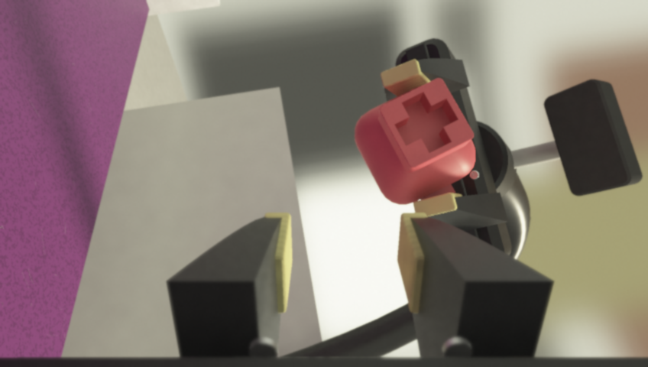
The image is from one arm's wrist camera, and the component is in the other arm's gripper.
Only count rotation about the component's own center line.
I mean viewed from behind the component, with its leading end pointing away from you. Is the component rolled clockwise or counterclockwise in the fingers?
clockwise
